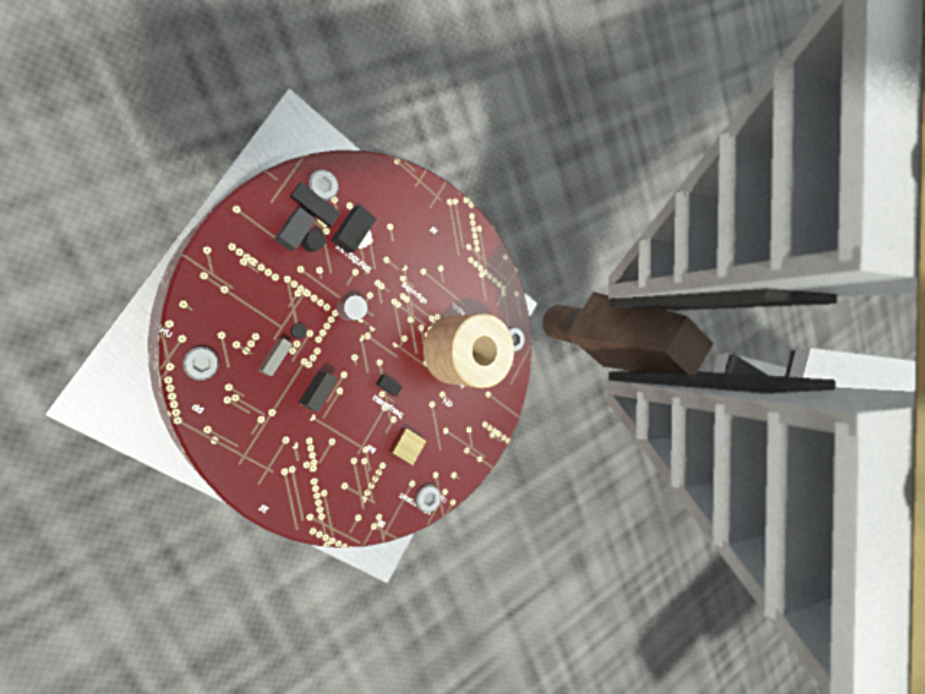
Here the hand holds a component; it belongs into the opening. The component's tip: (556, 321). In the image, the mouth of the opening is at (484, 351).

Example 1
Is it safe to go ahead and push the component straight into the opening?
No. Tilt the component's back end 8 degrees toward the top of the picture and 4 degrees away from the viewer, pivoting on its tip. Shift the component 6.6 mm toward the bottom of the picture. Then guide it straight in.
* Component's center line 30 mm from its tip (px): (663, 342)
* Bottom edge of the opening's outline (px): (484, 366)
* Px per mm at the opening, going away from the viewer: 3.5
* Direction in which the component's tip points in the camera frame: [-0.45, -0.15, 0.88]
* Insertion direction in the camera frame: [-0.52, -0.02, 0.85]
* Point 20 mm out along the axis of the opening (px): (536, 353)
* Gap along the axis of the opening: 25.9 mm
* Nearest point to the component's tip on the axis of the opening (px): (554, 353)
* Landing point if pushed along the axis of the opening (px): (485, 323)
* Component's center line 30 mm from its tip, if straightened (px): (674, 318)
